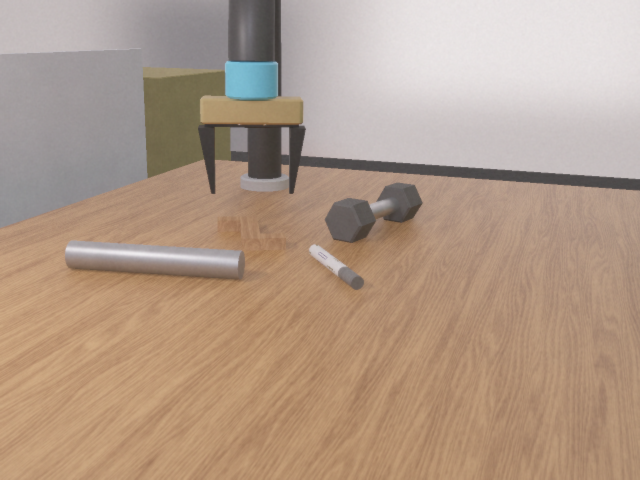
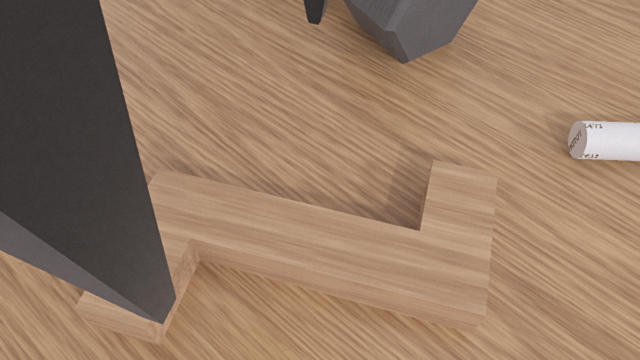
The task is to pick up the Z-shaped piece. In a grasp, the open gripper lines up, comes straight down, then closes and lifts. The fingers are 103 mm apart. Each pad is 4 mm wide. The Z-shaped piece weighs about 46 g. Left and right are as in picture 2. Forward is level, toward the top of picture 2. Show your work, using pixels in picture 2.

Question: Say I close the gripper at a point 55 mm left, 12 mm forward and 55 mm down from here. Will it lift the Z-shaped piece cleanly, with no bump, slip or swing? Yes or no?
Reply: Open fingertips: (49, 325) and (191, 109)
Their height above the table: 5 mm
Way in: clear.
Between the pads: nothing. They close 7 mm to the side of it.
Answer: No
